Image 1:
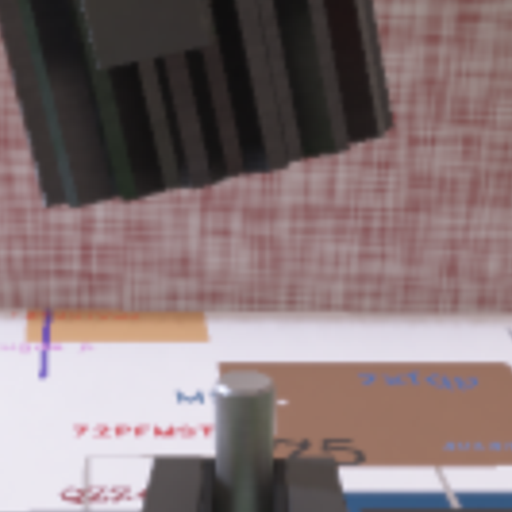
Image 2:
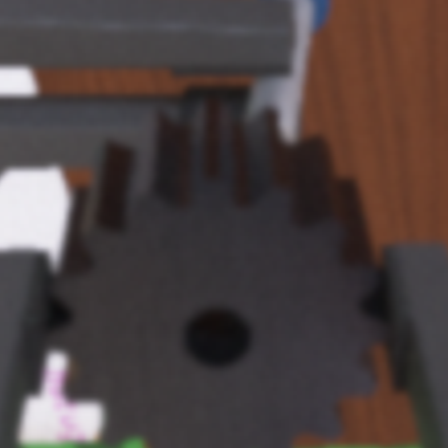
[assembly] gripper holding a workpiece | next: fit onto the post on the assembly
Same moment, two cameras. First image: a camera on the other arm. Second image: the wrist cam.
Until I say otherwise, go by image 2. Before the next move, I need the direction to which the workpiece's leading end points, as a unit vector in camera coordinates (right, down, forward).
[-0.02, -0.46, 0.89]
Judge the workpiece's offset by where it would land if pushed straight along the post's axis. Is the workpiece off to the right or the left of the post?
It's off to the left.
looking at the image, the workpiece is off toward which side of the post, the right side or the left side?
the left side
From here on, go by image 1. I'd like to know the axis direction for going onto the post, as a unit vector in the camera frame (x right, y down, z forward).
[0.00, 0.89, 0.46]
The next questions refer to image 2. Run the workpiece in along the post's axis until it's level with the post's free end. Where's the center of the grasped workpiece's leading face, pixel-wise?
[240, 124]
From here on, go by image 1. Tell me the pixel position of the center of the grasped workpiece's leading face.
[217, 164]
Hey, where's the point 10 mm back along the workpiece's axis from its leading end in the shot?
[195, 65]
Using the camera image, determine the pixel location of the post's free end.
[244, 380]
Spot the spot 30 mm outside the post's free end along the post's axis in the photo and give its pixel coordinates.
[244, 112]
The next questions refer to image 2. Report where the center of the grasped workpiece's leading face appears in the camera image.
[216, 241]
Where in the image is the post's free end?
[268, 142]
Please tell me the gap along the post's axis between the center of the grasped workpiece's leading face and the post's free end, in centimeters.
2.55 cm
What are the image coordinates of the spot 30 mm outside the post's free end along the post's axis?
[243, 283]
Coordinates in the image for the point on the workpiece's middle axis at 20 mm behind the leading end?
[217, 320]
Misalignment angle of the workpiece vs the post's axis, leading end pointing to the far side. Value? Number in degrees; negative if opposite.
13
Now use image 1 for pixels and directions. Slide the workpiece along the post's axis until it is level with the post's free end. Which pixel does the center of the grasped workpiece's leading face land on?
[219, 393]
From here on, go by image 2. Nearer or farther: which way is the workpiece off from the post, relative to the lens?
Nearer
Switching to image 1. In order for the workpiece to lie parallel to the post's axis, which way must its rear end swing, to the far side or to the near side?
near side
